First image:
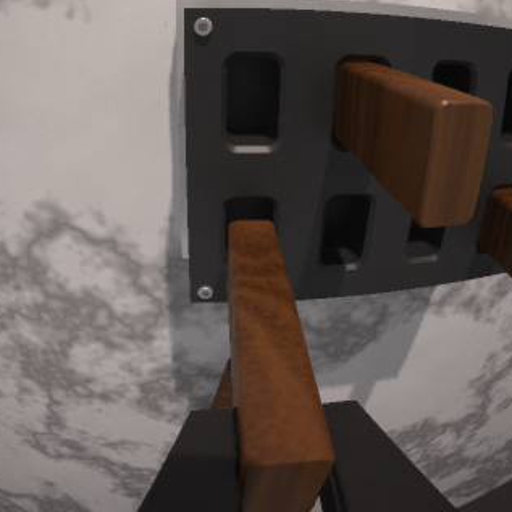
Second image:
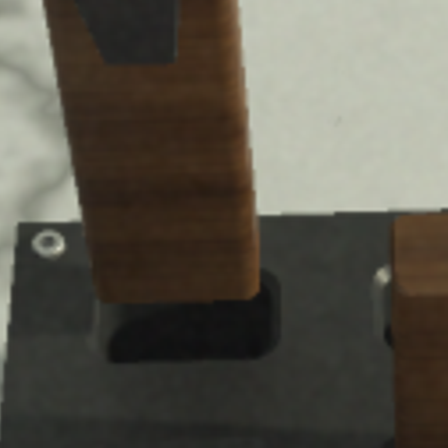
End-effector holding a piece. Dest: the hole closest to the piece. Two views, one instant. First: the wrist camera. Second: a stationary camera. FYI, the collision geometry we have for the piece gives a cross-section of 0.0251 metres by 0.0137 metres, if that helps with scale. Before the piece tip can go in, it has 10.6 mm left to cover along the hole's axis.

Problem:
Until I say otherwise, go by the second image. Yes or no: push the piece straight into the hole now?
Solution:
Yes. It's lined up and straight, so push it straight in.
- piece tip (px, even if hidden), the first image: (249, 255)
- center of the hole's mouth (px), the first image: (249, 238)
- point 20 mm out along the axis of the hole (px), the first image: (254, 272)
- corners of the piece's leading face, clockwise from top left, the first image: (229, 221), (272, 221), (267, 285), (228, 286)
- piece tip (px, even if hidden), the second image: (178, 269)
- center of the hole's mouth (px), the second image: (184, 314)
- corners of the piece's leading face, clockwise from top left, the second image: (102, 240), (256, 235), (255, 298), (98, 303)
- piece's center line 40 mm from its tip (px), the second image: (154, 92)
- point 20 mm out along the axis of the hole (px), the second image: (172, 234)
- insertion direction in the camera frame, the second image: [0.02, 0.62, 0.78]
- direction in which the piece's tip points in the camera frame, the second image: [0.01, 0.62, 0.78]
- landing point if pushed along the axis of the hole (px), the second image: (184, 311)
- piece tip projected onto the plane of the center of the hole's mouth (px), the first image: (247, 238)
